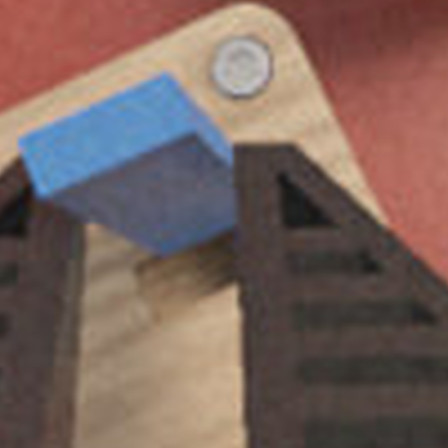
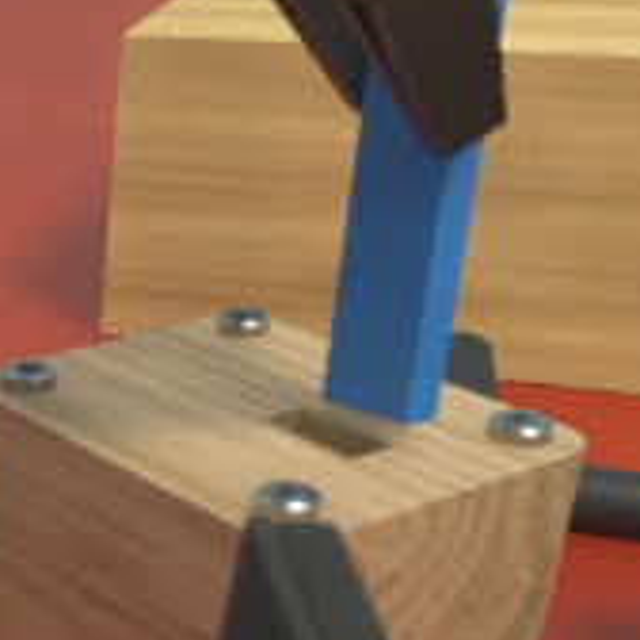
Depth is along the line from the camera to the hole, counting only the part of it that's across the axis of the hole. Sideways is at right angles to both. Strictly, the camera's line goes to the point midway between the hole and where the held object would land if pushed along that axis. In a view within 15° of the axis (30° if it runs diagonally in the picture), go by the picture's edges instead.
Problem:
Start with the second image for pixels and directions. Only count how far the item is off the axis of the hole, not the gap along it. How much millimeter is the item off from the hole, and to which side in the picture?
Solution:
4 mm to the right
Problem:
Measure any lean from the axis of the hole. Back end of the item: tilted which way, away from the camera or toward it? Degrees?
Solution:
Away from the camera, 6°
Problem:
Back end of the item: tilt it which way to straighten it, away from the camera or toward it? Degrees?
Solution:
Toward the camera, 6°
